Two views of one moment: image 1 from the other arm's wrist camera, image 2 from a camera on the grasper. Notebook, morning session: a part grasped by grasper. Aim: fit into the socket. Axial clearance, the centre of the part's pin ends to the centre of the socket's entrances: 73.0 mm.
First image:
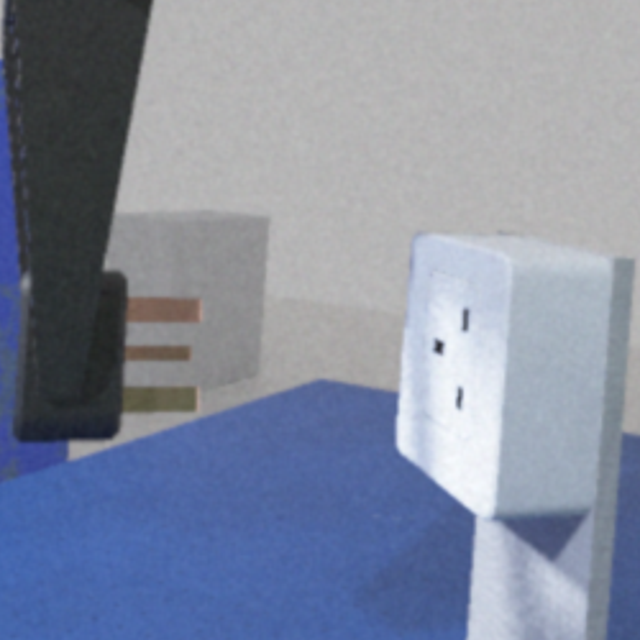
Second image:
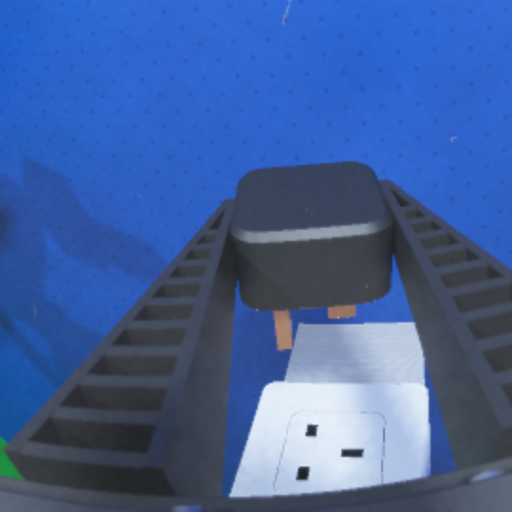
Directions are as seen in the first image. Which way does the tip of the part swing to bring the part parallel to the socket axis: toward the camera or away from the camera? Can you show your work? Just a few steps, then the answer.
If it were straight, the part would be seen about 80° from end-on
It's seen about 82° from end-on
Its tail end leans 82 - 80 = 2° away from the camera, so its tip points toward the camera
Final answer: Away

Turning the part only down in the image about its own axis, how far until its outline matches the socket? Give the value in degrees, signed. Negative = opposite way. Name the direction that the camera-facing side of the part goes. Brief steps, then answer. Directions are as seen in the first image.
Across its tip, its midline runs from [191, 409] to [196, 299]
Matched to the socket, that would run from [190, 407] to [197, 300]
So it's rolled about 11° up in the image
Final answer: 11
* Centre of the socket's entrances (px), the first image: [449, 352]
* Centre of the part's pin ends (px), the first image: [194, 353]
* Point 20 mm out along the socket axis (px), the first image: [383, 352]
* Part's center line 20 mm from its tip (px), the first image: [114, 353]
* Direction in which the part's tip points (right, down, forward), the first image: [0.94, 0.06, 0.35]
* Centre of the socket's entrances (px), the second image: [332, 452]
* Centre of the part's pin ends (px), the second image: [316, 316]
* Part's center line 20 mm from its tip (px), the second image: [313, 264]
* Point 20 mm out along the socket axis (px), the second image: [329, 422]
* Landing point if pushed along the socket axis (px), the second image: [332, 452]
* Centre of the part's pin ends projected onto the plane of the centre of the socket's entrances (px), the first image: [449, 352]
